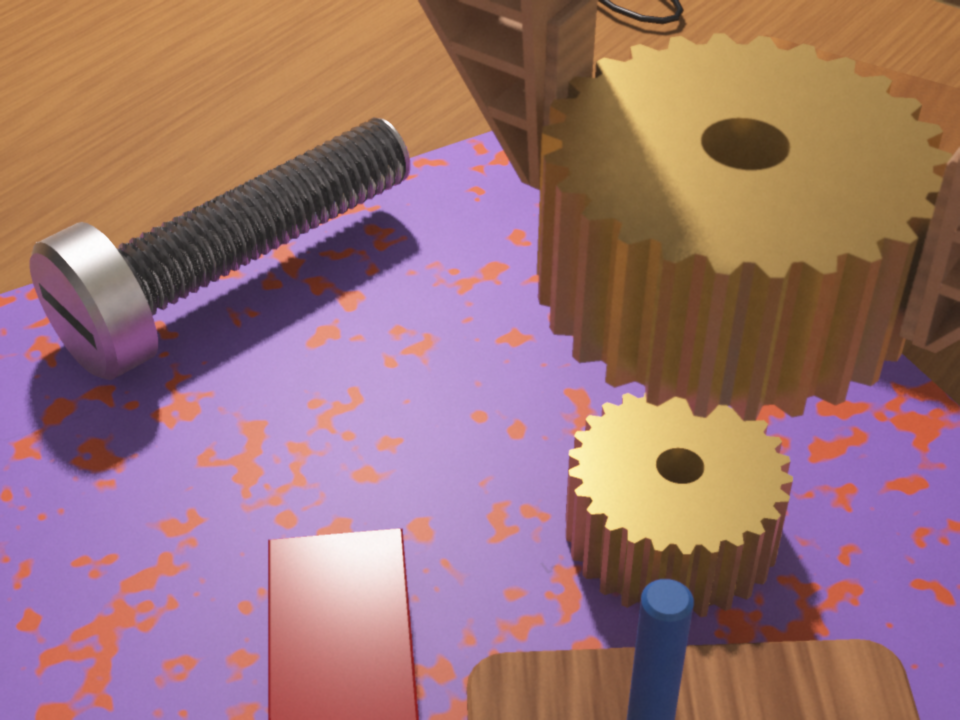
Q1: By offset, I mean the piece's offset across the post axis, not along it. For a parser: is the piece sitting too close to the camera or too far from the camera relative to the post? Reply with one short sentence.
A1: It is too far from the camera.
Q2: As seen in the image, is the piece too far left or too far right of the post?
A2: Too far right
